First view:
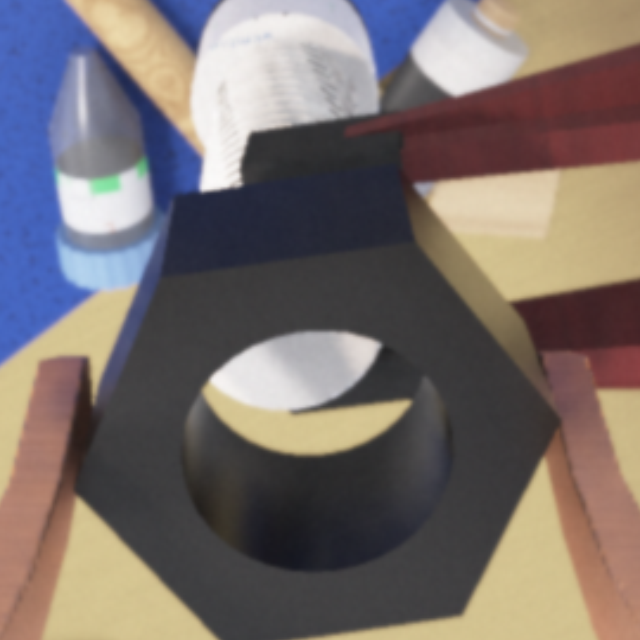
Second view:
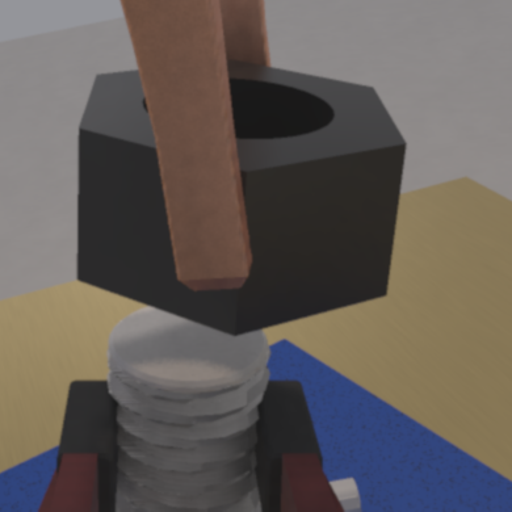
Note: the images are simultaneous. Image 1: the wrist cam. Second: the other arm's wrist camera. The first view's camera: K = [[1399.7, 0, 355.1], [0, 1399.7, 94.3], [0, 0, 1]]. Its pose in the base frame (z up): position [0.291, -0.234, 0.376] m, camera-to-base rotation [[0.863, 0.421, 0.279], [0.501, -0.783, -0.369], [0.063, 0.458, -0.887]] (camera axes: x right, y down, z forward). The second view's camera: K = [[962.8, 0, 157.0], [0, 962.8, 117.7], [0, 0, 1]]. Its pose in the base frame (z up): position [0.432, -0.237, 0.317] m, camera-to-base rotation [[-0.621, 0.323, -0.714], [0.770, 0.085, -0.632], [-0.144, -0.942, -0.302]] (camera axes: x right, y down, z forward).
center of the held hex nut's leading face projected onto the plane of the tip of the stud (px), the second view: (225, 351)
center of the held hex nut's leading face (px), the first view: (311, 350)

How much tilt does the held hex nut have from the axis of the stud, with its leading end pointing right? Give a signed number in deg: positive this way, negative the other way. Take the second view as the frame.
-2

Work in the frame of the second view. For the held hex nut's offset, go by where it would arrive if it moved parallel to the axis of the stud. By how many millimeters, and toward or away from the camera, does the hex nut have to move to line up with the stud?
3.4 mm away from the camera.
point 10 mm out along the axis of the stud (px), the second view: (188, 275)
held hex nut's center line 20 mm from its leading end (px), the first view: (318, 452)
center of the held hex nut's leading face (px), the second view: (228, 249)

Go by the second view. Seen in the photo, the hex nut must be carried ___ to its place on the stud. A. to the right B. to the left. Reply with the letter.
B

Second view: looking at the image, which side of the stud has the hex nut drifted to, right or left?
right
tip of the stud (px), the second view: (188, 337)
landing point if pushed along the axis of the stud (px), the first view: (309, 280)
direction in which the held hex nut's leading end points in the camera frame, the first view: [-0.06, -0.29, 0.96]
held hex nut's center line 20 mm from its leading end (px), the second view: (237, 108)
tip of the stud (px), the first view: (285, 325)
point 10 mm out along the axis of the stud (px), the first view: (285, 370)

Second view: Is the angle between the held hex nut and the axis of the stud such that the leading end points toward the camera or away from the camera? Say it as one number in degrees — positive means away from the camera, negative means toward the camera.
+1
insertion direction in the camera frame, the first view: [-0.05, -0.33, 0.94]
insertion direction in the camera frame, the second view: [0.00, 0.95, 0.31]

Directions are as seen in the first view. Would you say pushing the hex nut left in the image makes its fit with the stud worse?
No

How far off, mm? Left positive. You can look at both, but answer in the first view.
-2.9 mm
